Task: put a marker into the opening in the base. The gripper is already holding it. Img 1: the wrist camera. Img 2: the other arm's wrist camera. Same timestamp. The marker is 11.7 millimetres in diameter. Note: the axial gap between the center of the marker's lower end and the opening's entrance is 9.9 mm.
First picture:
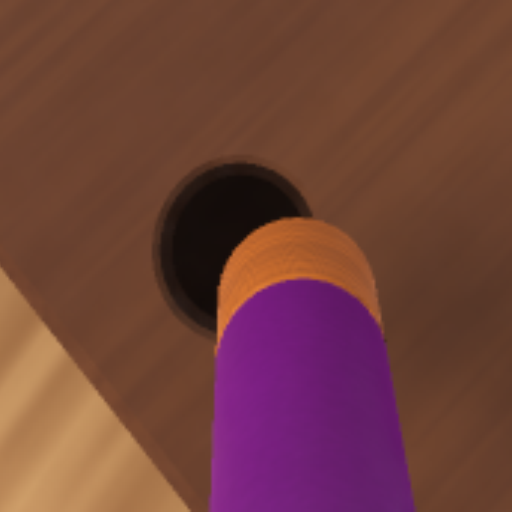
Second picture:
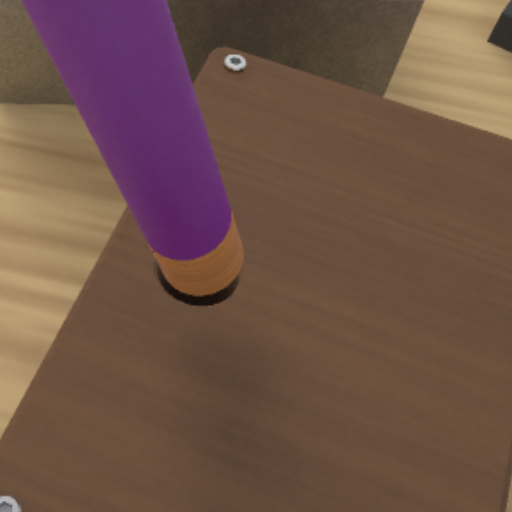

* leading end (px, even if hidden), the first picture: [296, 293]
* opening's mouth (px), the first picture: [239, 247]
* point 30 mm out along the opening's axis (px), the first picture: [238, 248]
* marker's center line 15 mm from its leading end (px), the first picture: [303, 384]
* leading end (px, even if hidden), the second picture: [203, 260]
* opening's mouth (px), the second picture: [198, 268]
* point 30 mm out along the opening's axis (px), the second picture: [230, 135]
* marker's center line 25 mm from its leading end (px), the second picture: [165, 168]
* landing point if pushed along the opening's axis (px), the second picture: [193, 297]
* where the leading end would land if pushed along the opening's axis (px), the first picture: [293, 290]
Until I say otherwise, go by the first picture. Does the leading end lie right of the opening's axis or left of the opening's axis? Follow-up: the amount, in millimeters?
4.4 mm right
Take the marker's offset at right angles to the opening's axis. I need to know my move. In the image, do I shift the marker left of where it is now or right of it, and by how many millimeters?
Left of it, 4.4 mm
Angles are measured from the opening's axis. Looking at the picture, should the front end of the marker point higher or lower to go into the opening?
lower
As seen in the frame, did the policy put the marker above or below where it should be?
Below
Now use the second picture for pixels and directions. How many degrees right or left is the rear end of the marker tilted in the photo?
15.6° left.
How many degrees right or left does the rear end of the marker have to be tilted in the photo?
15.6° right.
